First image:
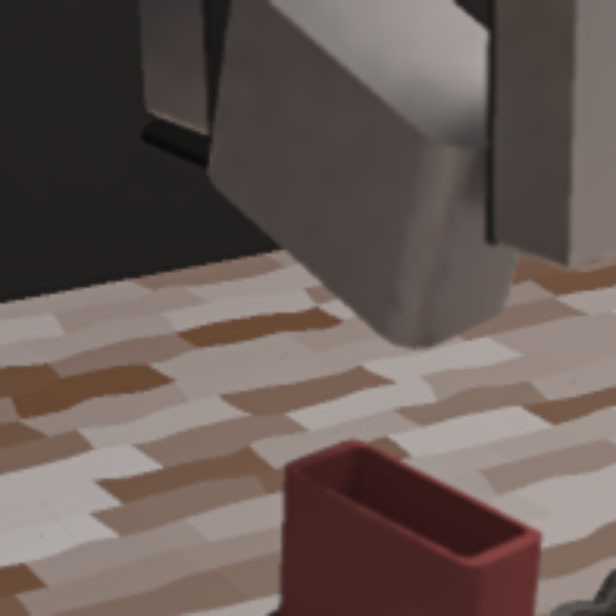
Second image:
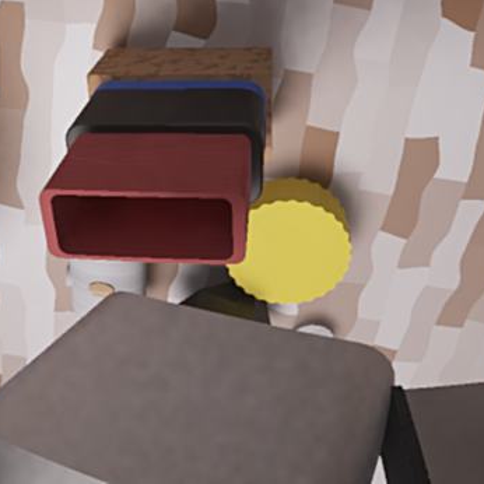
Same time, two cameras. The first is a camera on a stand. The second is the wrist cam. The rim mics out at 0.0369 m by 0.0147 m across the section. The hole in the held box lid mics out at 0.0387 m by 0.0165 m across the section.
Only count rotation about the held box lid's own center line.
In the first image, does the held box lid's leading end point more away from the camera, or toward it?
Away

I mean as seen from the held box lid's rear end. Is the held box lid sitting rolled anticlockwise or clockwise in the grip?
Clockwise

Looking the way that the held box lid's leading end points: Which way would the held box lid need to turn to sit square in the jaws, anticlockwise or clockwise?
Anticlockwise

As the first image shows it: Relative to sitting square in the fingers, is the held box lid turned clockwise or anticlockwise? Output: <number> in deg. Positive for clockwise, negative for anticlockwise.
2
